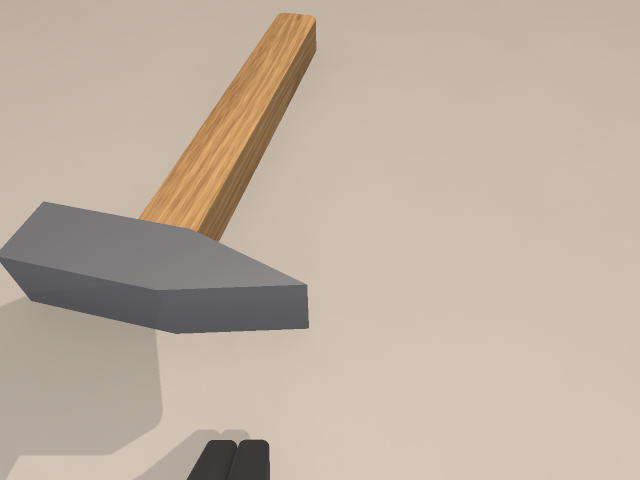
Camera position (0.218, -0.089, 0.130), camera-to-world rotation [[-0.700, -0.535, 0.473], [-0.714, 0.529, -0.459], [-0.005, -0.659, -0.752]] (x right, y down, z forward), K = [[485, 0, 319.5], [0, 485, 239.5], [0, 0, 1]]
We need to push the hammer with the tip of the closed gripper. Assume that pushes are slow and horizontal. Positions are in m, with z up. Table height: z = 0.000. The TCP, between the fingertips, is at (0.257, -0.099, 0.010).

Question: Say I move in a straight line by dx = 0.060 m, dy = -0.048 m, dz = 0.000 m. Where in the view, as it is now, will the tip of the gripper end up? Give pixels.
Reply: (239, 228)

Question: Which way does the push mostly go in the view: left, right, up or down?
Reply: up

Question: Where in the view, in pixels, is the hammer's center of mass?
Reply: (155, 250)

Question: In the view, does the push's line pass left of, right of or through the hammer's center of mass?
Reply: Right of it

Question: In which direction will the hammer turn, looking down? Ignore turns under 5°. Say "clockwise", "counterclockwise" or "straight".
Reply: counterclockwise

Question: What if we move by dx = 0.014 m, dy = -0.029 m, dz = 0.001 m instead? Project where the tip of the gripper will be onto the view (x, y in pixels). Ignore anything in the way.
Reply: (290, 348)

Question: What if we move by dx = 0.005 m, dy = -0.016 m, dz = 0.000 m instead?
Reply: (277, 406)

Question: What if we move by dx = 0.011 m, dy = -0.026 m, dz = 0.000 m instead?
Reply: (289, 367)
